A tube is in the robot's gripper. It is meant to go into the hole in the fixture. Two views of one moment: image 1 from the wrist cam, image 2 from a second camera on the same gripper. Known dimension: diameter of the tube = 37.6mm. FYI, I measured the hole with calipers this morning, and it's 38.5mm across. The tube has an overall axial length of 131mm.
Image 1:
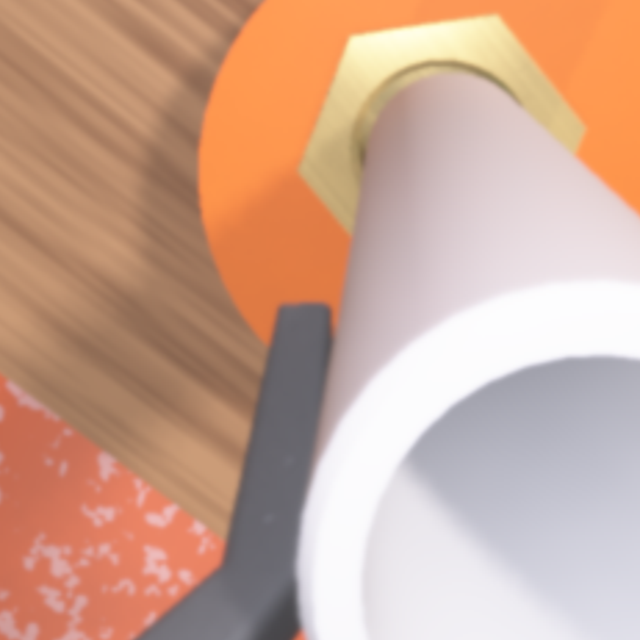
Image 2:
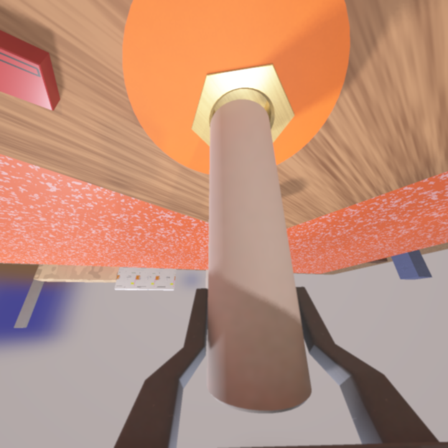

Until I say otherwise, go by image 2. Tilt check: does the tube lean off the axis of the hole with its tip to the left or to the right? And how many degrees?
0 deg

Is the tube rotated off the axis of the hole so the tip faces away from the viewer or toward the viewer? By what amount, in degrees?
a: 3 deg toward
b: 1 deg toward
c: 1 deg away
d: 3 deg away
a

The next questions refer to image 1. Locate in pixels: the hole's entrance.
(441, 150)

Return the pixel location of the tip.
(450, 156)

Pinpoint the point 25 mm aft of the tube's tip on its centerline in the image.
(459, 183)

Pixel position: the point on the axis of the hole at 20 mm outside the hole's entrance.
(448, 174)

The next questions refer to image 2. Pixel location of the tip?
(239, 128)

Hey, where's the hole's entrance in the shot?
(241, 122)

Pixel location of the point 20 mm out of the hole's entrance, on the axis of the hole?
(243, 144)

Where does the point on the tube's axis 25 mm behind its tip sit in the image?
(241, 159)

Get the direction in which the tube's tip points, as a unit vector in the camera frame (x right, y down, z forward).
[-0.02, -0.93, 0.38]

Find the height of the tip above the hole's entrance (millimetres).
5.6

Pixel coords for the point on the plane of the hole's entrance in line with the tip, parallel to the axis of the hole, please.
(238, 122)

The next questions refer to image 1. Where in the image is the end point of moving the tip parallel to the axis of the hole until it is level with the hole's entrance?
(449, 150)
